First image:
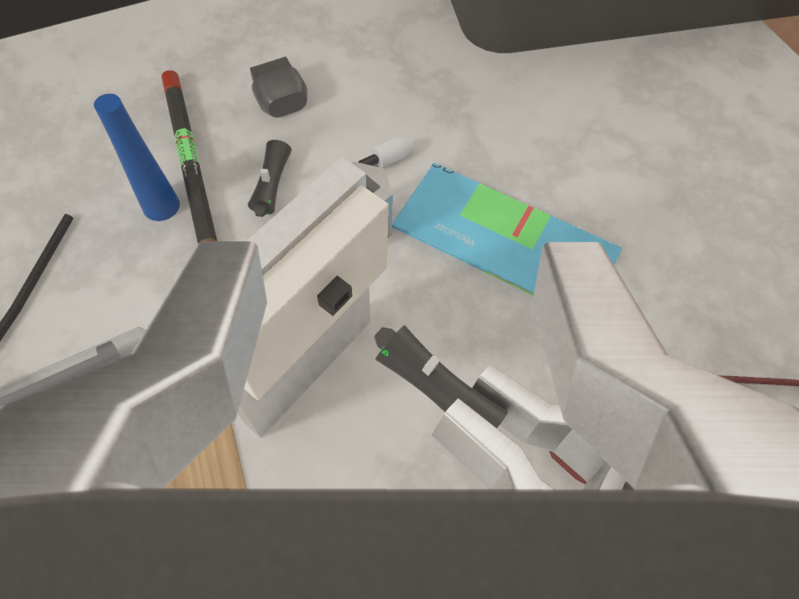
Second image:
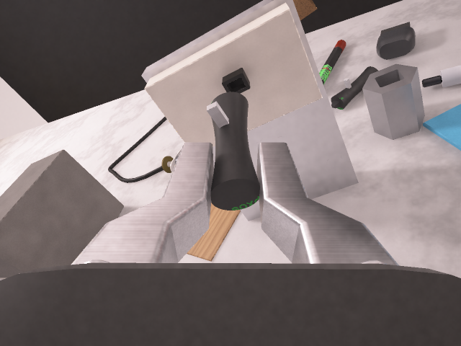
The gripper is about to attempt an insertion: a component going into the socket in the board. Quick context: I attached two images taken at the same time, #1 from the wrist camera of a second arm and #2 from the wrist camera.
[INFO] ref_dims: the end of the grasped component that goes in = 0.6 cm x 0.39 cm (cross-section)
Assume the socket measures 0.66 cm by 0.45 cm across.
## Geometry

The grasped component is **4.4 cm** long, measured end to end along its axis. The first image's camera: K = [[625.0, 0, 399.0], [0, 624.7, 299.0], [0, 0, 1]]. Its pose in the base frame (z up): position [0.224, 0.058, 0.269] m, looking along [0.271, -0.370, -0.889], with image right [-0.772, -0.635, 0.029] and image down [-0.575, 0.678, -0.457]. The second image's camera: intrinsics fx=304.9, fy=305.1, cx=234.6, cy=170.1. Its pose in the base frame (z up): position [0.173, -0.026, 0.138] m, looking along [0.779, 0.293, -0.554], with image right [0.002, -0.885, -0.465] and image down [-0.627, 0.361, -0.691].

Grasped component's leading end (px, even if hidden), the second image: (228, 100)
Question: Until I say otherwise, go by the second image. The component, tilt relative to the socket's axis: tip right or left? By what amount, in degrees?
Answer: 4 degrees left
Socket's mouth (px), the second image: (236, 85)
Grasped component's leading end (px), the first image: (378, 332)
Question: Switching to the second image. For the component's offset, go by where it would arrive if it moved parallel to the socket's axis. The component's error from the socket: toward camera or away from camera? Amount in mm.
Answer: Toward camera, 1.5 mm.
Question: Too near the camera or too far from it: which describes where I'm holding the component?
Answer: Too near the camera.
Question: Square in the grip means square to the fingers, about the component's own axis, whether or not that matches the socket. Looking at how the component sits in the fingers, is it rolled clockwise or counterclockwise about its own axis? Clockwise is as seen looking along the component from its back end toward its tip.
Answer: Counterclockwise
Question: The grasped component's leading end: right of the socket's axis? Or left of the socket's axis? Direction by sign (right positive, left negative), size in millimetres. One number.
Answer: -2.8
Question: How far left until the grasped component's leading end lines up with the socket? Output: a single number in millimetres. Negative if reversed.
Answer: -2.8
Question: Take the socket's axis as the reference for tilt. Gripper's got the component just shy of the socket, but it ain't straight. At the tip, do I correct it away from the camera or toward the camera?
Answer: Away
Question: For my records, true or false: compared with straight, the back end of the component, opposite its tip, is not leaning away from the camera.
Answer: False
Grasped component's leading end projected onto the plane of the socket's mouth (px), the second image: (229, 82)
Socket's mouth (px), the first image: (342, 301)
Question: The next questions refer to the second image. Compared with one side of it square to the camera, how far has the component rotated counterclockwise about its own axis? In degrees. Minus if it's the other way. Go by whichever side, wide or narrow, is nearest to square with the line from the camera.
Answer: 25
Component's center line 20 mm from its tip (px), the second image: (231, 135)
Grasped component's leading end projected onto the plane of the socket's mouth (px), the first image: (337, 301)
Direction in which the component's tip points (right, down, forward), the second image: [-0.06, -0.71, 0.70]
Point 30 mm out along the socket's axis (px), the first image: (416, 358)
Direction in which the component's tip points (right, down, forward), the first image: [-0.76, -0.63, 0.15]
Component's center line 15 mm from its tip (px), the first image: (416, 364)
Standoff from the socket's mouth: 16.3 mm
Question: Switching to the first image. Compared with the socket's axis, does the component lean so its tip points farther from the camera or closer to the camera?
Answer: Closer
